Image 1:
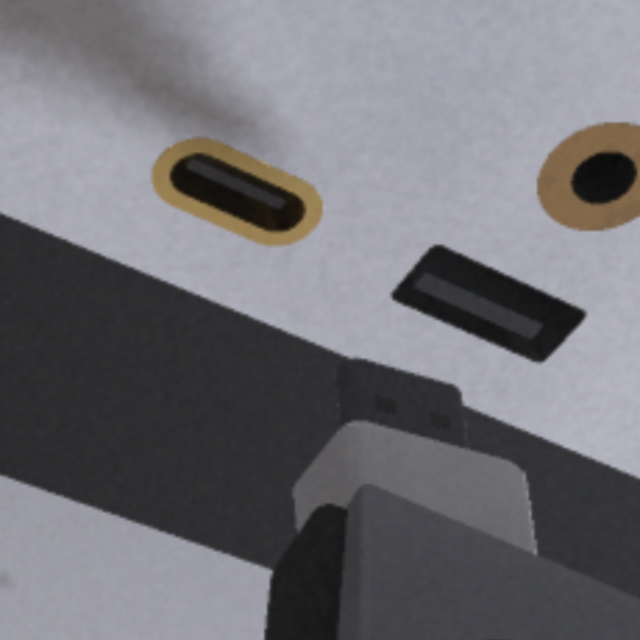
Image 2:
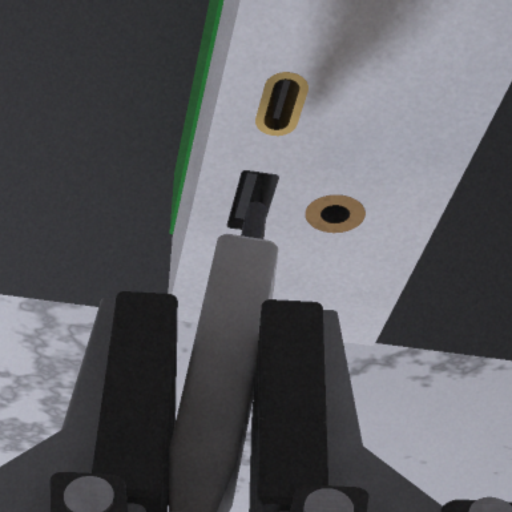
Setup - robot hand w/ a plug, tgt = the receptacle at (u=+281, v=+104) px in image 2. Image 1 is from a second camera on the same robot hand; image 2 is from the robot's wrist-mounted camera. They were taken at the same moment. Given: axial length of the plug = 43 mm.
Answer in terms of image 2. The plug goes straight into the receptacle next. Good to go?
No. Tilt the plug's rear end 7.7° right, pivoting on its tip. Twist it 7.7° clockwise, as seen from its rear end. Move the plug 3 mm right and 10 mm towards the camera. Then guide it straight in.
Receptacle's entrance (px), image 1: x=238, y=193
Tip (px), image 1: x=398, y=381
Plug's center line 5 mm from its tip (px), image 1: x=405, y=448
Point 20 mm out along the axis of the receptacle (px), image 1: x=284, y=432
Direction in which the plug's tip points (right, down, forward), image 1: [-0.10, -0.86, 0.50]
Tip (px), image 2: x=255, y=221
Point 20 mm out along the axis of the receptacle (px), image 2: x=278, y=235
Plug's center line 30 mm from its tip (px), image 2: x=212, y=427
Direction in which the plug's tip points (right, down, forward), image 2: [0.17, -0.85, 0.50]
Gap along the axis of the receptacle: 10 mm
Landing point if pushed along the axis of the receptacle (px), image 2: x=258, y=159
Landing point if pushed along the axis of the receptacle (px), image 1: x=370, y=265

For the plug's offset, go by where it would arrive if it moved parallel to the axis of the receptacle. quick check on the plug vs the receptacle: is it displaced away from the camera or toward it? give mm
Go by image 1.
away from the camera, 8 mm
